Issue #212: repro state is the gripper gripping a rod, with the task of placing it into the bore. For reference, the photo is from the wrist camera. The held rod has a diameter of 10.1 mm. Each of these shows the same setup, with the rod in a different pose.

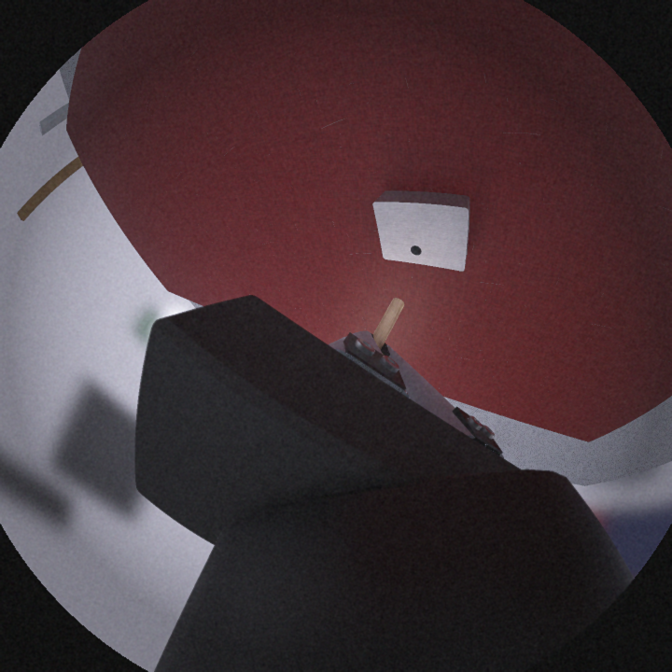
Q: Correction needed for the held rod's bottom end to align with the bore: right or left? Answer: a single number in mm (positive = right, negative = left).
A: -5
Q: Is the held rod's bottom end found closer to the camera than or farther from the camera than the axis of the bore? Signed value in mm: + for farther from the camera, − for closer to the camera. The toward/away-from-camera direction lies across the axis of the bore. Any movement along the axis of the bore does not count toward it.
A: 6
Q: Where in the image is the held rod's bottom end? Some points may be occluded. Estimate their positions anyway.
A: (398, 302)
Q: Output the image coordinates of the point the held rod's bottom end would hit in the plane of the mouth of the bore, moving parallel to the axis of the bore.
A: (418, 257)

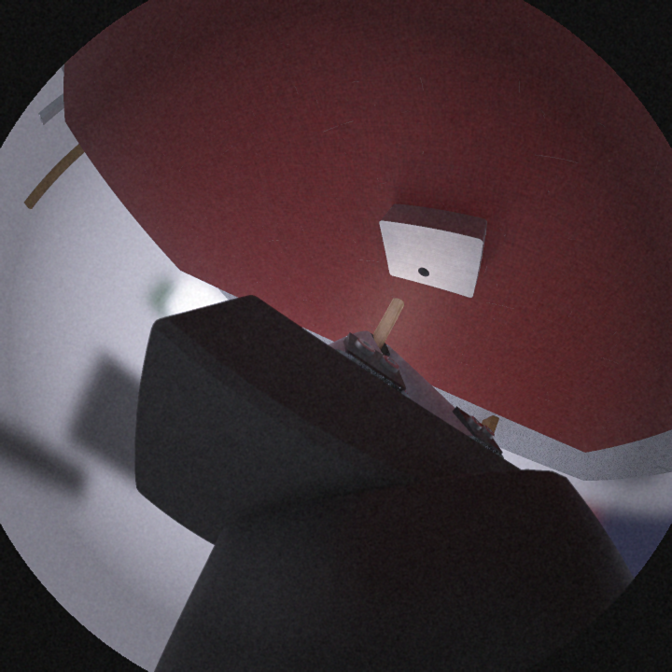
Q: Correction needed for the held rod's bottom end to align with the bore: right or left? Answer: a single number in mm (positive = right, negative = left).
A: 7
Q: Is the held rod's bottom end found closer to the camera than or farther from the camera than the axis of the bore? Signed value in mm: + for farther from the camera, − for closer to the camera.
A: -2
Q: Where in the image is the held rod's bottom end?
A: (398, 302)
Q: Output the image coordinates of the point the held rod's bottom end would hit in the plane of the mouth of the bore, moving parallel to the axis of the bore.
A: (416, 267)

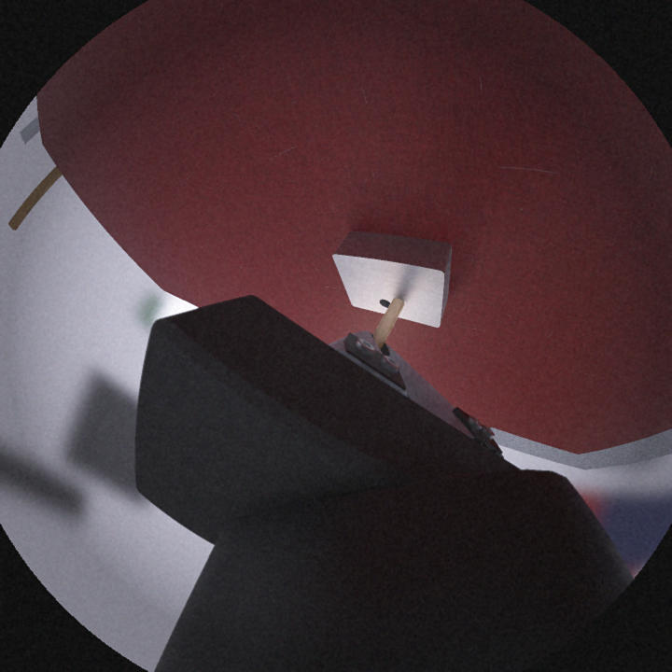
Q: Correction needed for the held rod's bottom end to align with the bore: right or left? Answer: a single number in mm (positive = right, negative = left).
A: -9
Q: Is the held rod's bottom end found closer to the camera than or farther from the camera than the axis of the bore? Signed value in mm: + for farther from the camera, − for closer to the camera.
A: -11
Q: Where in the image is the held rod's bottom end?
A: (398, 302)
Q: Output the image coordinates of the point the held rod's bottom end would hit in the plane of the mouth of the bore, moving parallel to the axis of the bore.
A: (398, 301)

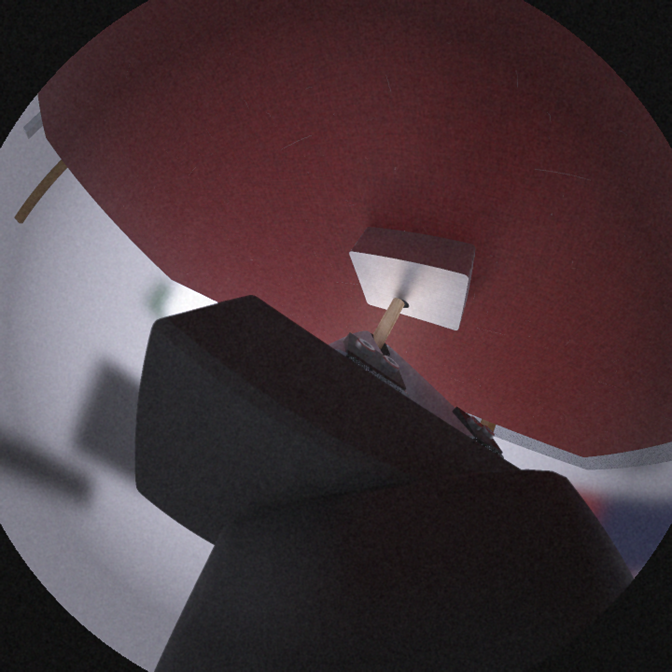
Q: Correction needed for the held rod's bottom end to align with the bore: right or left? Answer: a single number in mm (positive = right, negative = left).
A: 4
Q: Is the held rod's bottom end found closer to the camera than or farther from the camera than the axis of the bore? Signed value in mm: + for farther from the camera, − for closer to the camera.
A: -1
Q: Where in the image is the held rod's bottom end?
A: (398, 302)
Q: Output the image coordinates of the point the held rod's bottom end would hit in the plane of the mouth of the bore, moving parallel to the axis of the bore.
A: (399, 301)

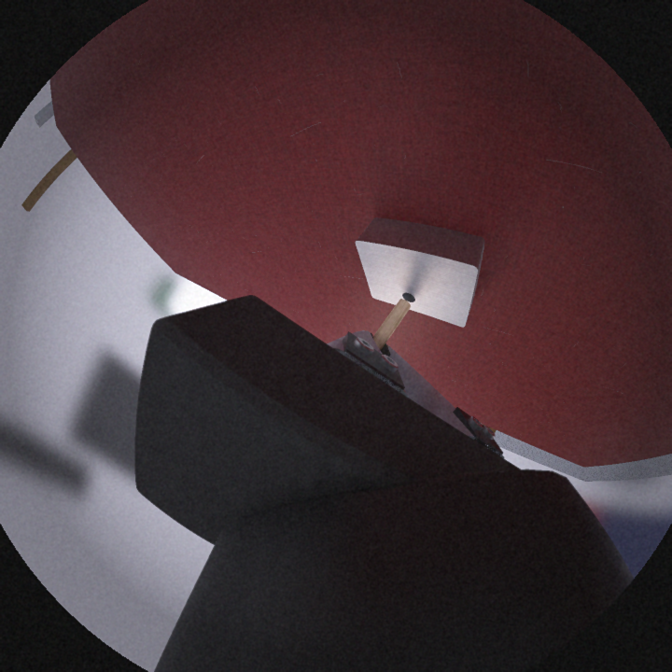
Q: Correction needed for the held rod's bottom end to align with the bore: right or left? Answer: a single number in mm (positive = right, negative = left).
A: 0
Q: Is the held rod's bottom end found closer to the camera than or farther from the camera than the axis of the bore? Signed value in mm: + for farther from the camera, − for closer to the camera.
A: 1
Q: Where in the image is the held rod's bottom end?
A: (405, 303)
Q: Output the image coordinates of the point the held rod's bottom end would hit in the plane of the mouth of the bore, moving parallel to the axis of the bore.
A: (407, 298)

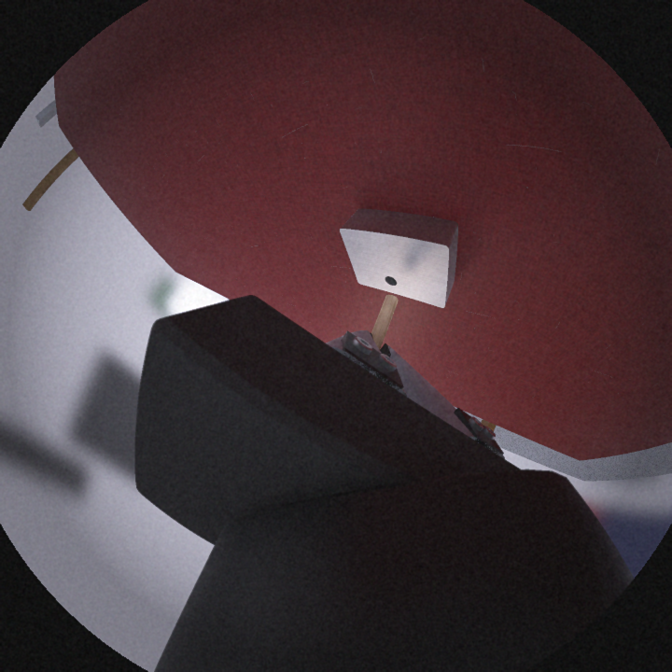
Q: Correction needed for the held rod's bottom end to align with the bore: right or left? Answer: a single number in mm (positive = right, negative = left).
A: -8
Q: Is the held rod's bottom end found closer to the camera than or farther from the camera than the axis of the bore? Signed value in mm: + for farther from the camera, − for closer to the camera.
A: -1
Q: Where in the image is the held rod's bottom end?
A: (391, 298)
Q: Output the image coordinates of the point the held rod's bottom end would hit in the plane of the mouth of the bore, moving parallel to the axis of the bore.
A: (399, 284)

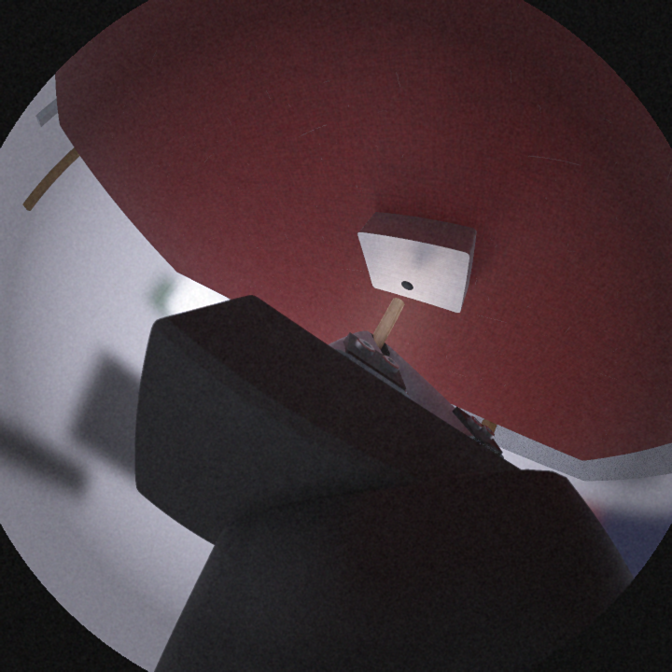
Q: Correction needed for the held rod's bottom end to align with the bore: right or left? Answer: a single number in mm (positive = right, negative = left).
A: 0
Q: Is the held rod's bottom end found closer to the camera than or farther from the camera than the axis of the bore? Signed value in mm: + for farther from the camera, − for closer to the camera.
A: 0
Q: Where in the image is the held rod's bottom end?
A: (398, 302)
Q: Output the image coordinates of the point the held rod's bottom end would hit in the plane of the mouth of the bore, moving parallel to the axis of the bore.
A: (407, 285)

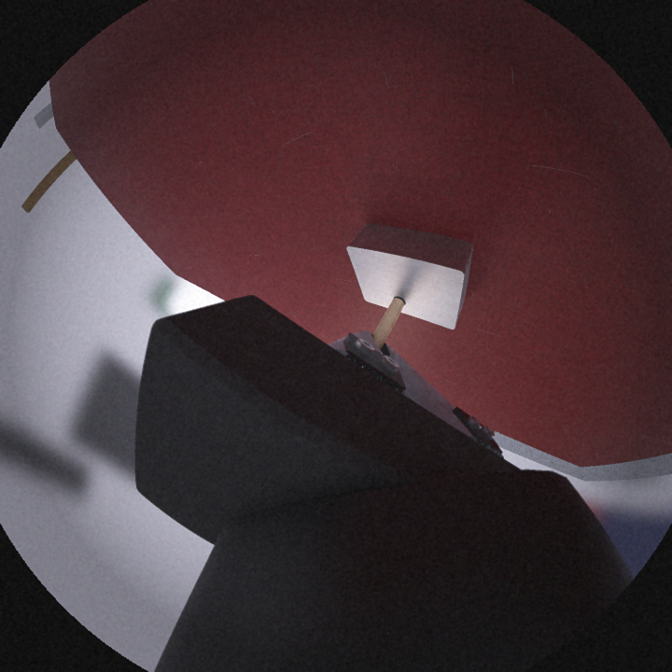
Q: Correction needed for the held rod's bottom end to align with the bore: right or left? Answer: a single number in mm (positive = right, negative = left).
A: 0
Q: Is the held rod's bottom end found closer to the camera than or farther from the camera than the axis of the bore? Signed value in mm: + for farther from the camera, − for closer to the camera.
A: 0
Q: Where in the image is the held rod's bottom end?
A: (398, 302)
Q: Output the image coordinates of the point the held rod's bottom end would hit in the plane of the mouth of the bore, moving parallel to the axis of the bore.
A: (399, 300)
